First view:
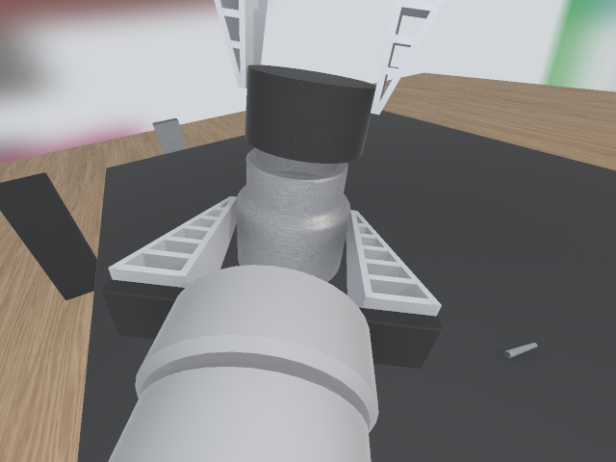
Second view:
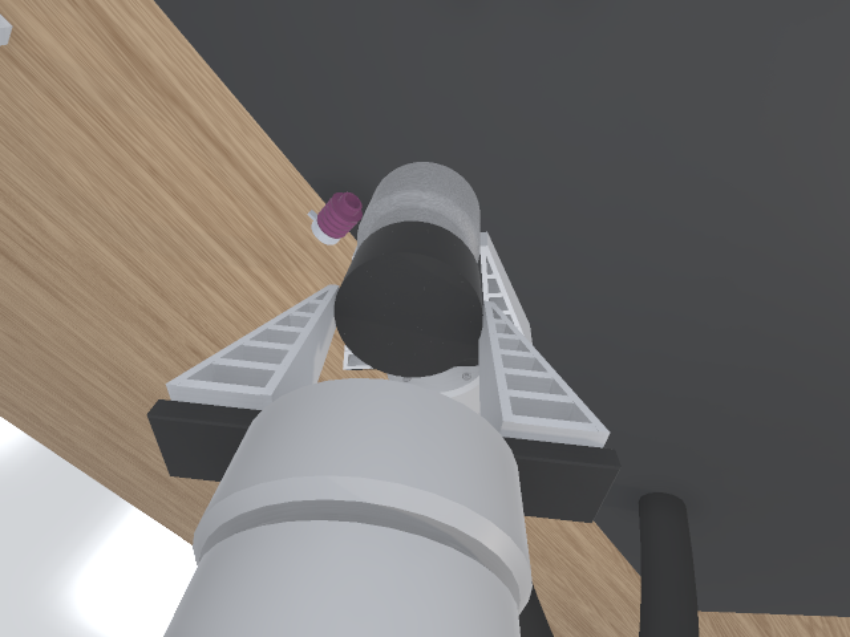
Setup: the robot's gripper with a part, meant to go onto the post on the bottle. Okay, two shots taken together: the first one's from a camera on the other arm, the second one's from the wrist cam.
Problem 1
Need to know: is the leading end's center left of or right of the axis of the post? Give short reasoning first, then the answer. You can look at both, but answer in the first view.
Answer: Leading end at (304, 143), post at (297, 158)
Gap along the axis ≈ 7.2 mm
Pushed straight on, it lands at (302, 158)
Its miss has a component of 5.0 px right
Scale that way ≈ 2.09 px/mm
Offset = 5.0 / 2.09 = 2.4 mm
Answer: Right

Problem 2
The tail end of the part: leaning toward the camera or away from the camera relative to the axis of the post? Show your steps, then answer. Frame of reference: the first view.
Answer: If it were straight, the part would be seen about 71° from end-on
It's seen about 75° from end-on
Its tail end leans 75 - 71 = 4° away from the camera, so its leading end points toward the camera
Answer: Away

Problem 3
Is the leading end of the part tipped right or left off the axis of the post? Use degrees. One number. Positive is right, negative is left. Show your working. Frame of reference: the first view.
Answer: Leading end at (304, 143)
20 mm back along its center line: (310, 97)
If it were straight, that would be at (308, 98)
The difference has a component of 2.0 px right
At about 2.31 px/mm, that's 2.0 / 2.31 = 0.9 mm
Its tail end leans asin(0.9 / 20) = 3° that way, so its leading end points left
Answer: -3
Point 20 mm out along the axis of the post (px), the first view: (301, 115)
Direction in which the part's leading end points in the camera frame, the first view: [-0.14, 0.86, 0.50]
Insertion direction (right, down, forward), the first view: [-0.10, 0.82, 0.56]
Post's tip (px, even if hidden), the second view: (411, 275)
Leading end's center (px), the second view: (414, 282)
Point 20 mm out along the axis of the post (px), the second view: (405, 302)
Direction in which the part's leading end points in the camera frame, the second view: [0.07, -0.55, 0.83]
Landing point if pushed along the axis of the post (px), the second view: (416, 273)

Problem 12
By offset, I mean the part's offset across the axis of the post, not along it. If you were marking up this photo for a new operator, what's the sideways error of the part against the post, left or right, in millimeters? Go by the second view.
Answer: Right, 1.9 mm

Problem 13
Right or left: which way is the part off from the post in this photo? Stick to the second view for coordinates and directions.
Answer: It's off to the right.
